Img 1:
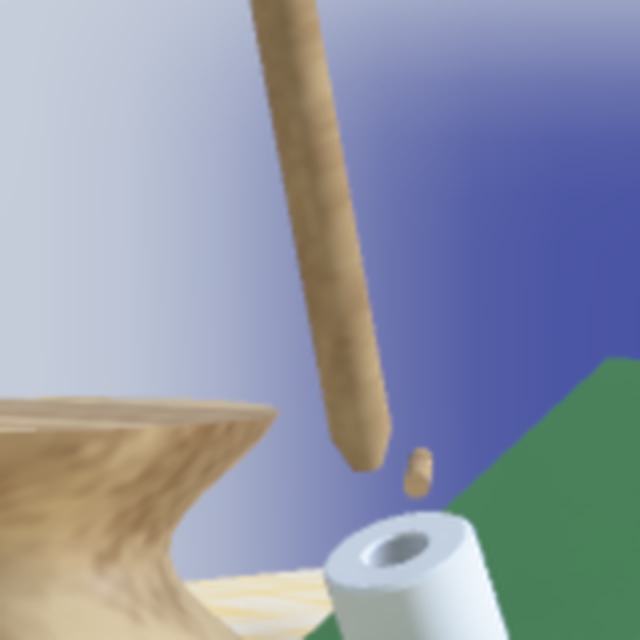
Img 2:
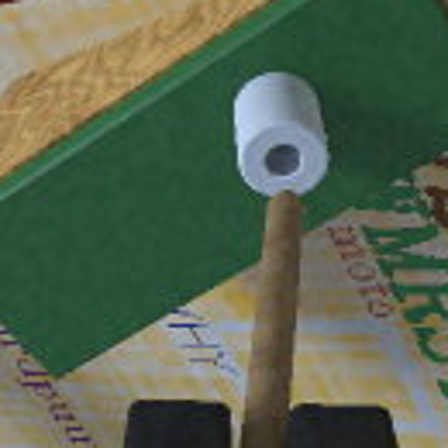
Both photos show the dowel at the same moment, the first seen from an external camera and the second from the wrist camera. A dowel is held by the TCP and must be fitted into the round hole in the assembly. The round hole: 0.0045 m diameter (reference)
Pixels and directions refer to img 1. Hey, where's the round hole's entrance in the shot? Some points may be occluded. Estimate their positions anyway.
(396, 548)
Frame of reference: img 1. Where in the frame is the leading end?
(366, 466)
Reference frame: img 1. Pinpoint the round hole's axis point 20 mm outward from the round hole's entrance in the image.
(312, 294)
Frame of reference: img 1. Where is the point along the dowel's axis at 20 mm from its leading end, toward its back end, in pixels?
(317, 194)
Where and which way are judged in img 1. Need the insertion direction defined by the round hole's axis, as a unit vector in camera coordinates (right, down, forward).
[0.22, 0.86, 0.46]
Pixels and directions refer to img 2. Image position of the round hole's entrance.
(283, 161)
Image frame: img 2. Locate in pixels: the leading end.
(287, 196)
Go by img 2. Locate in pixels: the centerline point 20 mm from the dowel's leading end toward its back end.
(277, 297)
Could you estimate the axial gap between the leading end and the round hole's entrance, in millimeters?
6.2
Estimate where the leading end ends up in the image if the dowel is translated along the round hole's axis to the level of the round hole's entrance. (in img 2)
(283, 169)
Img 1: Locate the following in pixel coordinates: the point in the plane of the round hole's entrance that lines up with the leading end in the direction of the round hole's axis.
(391, 542)
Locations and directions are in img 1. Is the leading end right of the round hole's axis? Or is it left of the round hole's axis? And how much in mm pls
0.2 mm left
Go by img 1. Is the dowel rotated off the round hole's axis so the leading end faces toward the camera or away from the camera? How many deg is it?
1 degree toward
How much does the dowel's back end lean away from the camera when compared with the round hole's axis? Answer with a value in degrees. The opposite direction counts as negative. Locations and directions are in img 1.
1
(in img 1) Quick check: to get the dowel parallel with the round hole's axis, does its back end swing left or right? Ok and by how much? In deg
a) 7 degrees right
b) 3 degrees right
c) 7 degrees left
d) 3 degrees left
c
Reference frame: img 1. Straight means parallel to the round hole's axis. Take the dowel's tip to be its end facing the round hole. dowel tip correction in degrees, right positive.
7
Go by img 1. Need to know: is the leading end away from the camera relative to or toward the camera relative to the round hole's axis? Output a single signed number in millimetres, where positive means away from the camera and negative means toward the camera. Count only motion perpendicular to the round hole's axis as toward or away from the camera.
1.2
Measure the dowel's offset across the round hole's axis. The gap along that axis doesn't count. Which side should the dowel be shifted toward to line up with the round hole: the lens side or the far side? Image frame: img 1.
the lens side
